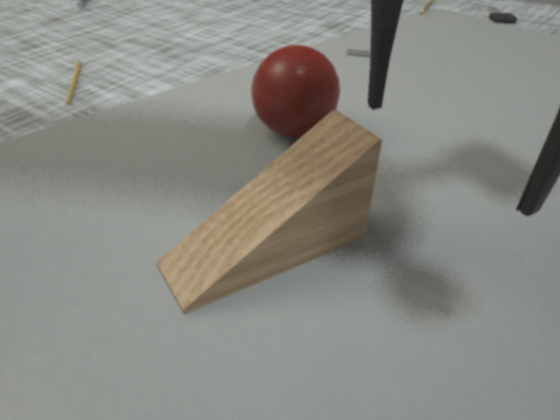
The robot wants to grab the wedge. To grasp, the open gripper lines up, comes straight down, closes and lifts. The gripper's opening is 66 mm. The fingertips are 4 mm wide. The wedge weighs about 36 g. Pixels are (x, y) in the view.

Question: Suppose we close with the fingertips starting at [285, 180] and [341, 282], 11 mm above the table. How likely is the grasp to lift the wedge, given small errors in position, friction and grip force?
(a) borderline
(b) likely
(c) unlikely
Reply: b
